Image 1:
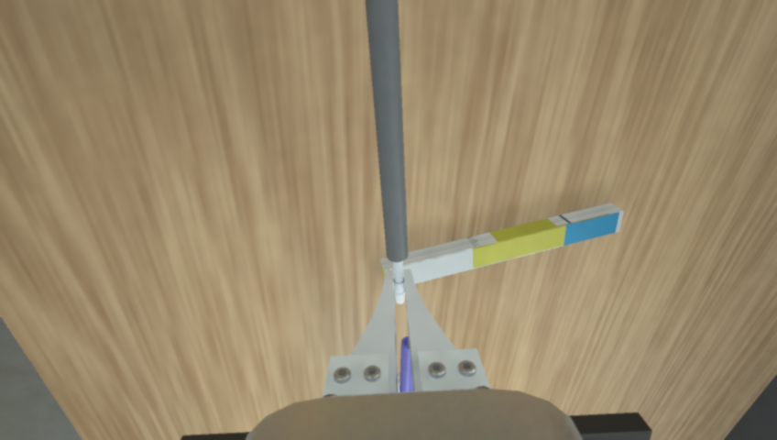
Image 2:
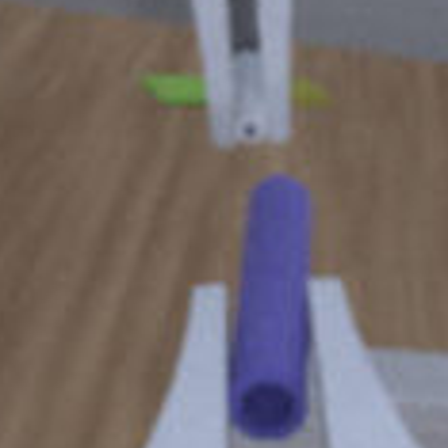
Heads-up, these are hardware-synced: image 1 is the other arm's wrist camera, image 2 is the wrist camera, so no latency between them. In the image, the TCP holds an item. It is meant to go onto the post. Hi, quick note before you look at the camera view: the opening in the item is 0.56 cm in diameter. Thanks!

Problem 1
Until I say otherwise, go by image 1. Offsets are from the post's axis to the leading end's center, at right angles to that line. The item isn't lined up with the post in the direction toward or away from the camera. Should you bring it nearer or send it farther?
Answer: Farther
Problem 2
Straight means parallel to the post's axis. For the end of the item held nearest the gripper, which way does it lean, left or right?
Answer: left
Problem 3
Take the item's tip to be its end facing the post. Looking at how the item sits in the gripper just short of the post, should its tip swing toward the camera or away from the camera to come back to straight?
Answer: Its tip should swing 2° toward the camera.
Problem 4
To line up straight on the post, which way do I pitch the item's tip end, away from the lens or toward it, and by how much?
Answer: Toward the lens, 2°
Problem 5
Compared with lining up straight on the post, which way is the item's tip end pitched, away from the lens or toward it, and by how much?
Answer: Away from the lens, 2°
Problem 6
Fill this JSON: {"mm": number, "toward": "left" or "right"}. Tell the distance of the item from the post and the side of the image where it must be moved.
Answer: {"mm": 3, "toward": "left"}
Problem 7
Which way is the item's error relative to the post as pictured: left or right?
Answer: Right
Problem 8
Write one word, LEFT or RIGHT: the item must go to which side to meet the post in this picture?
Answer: LEFT
